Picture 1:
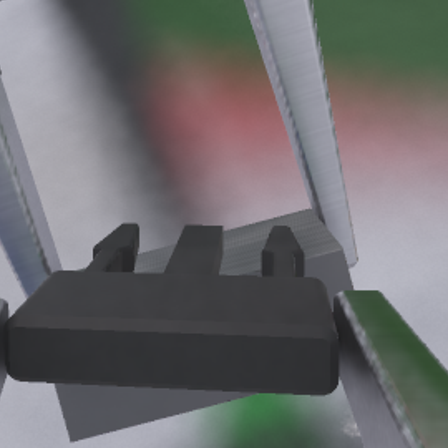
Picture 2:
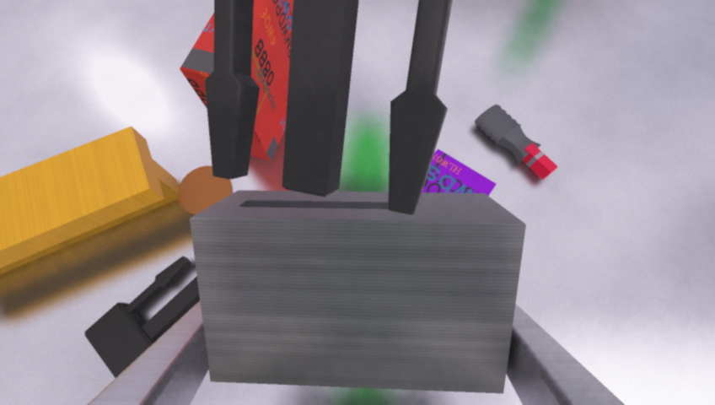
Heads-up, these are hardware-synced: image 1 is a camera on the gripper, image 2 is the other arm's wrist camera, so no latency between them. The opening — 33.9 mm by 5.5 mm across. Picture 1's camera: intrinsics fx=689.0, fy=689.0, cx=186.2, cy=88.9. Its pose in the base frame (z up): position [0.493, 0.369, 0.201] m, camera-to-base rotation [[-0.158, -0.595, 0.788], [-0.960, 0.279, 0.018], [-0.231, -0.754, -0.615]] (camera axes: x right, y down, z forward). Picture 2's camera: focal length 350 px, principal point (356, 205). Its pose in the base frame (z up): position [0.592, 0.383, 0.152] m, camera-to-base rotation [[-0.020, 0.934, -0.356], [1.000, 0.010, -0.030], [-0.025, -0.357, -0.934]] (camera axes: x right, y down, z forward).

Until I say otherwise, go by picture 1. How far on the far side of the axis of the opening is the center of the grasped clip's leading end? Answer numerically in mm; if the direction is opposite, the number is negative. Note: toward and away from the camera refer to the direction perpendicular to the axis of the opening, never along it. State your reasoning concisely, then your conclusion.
Picture 1: leading end at (204, 237), opening at (238, 331)
Picture 2: leading end at (311, 190), opening at (324, 204)
Let g be the gap along the axis, d the offset away from picture 1's camera, and s the offset to the right in picture 1
s ≈ -3.9 mm
In picture 1 it looks -16.2 mm out along the axis: 0.37 g + 0.93 d + 0.04 s = -16.2
In picture 2 it looks 2.0 mm out along the axis: 0.97 g + 0.25 d + 0.07 s = 2.0
Solving: g = 7.6 mm, d = -20.3 mm
So: -20.3
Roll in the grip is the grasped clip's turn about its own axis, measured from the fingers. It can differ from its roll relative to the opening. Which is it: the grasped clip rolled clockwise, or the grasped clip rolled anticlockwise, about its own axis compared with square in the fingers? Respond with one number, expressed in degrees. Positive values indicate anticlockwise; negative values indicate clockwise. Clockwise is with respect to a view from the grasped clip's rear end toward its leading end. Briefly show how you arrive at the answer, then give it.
Across its leading end, its midline runs from (120, 236) to (290, 239)
Square in the fingers, that would run from (120, 235) to (290, 239)
So it's rolled about 0°
So: 0
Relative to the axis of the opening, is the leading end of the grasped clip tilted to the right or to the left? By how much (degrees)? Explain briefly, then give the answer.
Leading end at (204, 237)
30 mm back along its center line: (183, 302)
If it were straight, that would be at (208, 296)
The difference has a component of 25.8 px to the left
At about 7.61 px/mm, that's 25.8 / 7.61 = 3.4 mm
Its rear end leans asin(3.4 / 30) = 7° that way, so its leading end points to the right
So: right, 7°
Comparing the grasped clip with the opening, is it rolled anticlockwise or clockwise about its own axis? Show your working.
Across its leading end, its midline runs from (120, 236) to (290, 239)
Matched to the opening, that would run from (123, 256) to (288, 218)
So it's rolled about 14° clockwise
So: clockwise
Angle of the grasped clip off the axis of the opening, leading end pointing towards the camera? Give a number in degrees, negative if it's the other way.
+1
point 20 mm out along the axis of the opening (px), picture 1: (247, 381)
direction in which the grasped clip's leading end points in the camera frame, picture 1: [0.12, -0.07, 0.99]
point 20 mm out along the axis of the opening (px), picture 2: (321, 102)
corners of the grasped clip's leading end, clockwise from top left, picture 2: (210, 175), (231, 171), (418, 206), (413, 215)
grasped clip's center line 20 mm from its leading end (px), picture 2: (323, 37)
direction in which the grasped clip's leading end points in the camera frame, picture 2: [-0.12, 0.96, 0.26]
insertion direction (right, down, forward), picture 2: [0.00, 0.97, 0.26]
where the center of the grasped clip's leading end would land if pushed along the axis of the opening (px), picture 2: (312, 240)
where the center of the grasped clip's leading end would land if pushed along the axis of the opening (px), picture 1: (203, 227)
